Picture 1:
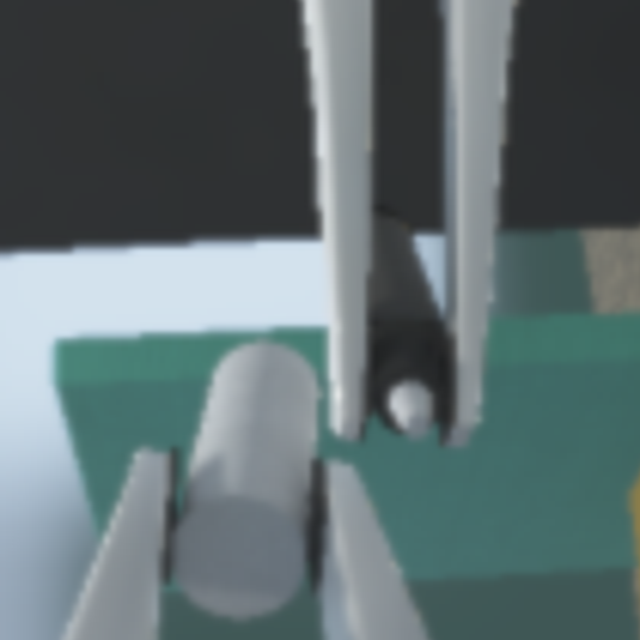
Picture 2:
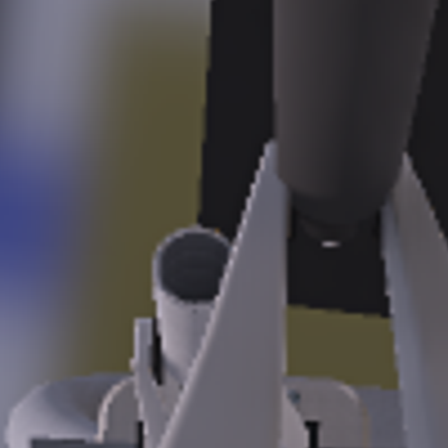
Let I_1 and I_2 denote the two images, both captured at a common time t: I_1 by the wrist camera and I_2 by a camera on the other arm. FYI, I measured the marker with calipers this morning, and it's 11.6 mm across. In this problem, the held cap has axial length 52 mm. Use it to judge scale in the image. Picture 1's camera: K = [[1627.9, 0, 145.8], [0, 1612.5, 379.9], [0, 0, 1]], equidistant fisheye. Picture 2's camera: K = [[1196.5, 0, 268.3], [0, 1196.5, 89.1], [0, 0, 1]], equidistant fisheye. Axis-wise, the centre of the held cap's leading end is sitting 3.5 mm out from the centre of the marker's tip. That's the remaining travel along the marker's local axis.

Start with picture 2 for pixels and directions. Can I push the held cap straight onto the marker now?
No. Tilt the held cap's rear end 3 degrees right, pivoting on its leading end. Shift the held cap 21 mm right and 3 mm away from the camera. Then push it straight on.
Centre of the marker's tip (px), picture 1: (416, 426)
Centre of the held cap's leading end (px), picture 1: (265, 391)
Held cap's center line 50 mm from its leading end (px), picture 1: (238, 551)
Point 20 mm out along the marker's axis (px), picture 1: (430, 481)
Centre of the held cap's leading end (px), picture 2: (196, 267)
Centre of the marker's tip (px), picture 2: (330, 235)
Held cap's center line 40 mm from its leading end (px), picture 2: (198, 337)
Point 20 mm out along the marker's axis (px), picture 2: (325, 278)
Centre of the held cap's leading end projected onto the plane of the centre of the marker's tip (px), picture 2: (195, 259)
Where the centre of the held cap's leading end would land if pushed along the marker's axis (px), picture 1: (265, 383)
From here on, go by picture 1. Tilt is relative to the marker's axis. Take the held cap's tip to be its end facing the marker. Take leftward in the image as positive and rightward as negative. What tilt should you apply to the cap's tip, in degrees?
3°
